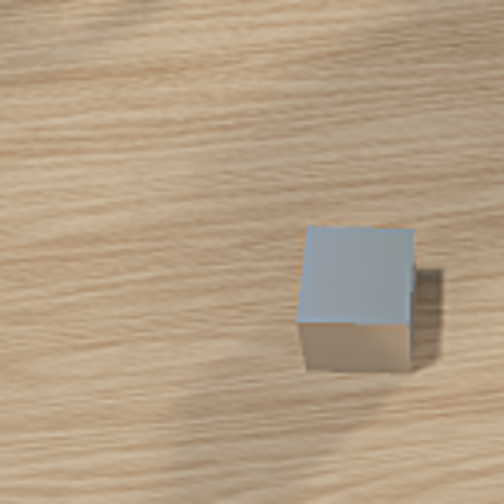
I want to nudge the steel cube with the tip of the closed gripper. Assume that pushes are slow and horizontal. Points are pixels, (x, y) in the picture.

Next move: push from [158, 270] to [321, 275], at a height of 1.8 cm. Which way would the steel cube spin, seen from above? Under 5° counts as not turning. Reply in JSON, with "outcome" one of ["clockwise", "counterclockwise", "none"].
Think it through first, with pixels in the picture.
In the picture, it goes mostly right.
The center of mass is at [359, 300]. Projected to the push's height, it's at [359, 294].
The push's line passes above the center of mass.
Pushing right, above the center of mass, turns it clockwise.
Answer: {"outcome": "clockwise"}
